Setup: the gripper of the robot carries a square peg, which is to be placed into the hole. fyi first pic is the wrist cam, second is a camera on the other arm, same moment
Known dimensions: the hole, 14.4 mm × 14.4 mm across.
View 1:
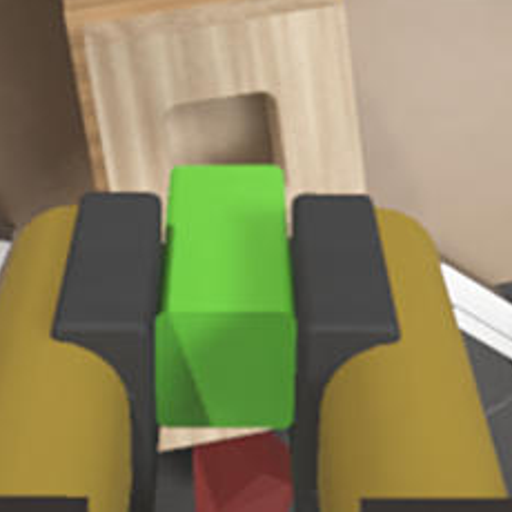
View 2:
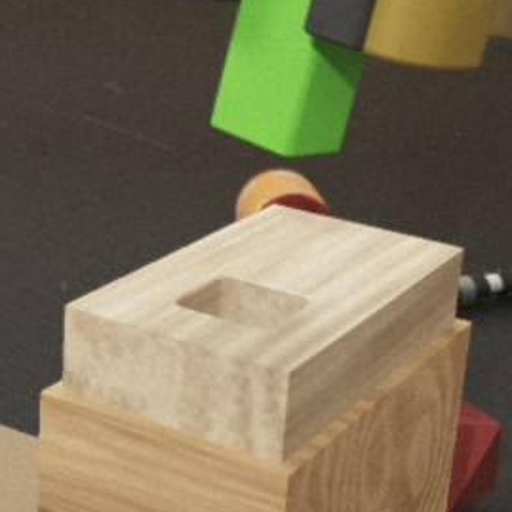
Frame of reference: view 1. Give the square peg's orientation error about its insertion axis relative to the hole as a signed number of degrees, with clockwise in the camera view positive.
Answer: 8.2°

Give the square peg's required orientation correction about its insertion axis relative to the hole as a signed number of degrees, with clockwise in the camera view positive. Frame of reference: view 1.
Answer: -8.2°

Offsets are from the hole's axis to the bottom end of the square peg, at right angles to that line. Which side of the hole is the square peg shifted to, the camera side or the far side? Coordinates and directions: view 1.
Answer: The camera side, 1 mm.

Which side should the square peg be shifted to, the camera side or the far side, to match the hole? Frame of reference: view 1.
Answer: The far side, 1 mm.

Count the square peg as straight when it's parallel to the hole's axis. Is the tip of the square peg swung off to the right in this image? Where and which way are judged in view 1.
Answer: Yes.

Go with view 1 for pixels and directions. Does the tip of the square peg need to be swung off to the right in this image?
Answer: No.

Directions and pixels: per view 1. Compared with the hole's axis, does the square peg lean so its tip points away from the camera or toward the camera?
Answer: toward

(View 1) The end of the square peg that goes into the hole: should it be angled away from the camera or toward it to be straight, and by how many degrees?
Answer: Away from the camera, 3.8°
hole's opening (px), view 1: x=226, y=152
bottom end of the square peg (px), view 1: x=226, y=216
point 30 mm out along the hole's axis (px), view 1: x=261, y=240
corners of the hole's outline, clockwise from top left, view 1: x=162, y=109, x=274, y=90, x=288, y=194, x=179, y=214
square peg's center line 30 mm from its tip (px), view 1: x=225, y=369
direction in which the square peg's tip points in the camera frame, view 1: [-0.01, -0.39, 0.92]
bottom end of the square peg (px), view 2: x=275, y=136
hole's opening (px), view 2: x=245, y=300
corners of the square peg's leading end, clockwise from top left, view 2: x=207, y=122, x=265, y=118, x=342, y=150, x=286, y=156
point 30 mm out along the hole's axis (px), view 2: x=262, y=79
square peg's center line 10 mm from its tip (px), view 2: x=295, y=60
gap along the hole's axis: 23 mm
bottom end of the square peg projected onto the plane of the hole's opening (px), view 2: x=261, y=307
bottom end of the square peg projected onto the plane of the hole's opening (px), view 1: x=203, y=151
